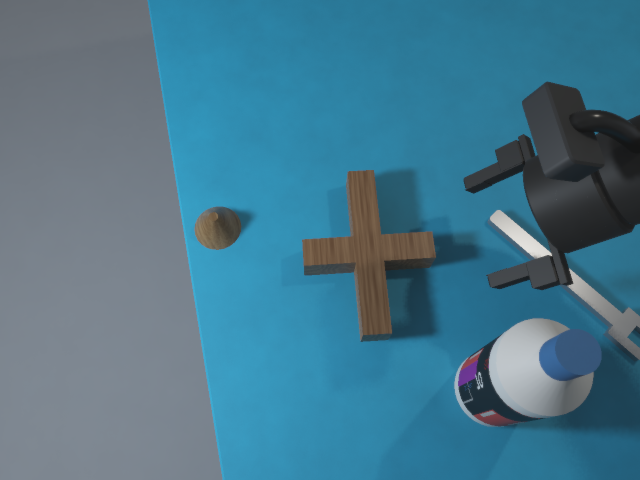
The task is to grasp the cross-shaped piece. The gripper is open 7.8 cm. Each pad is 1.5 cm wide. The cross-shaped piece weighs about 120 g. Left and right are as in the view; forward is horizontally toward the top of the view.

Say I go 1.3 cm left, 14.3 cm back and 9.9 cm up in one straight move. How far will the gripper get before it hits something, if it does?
About 3.9 cm
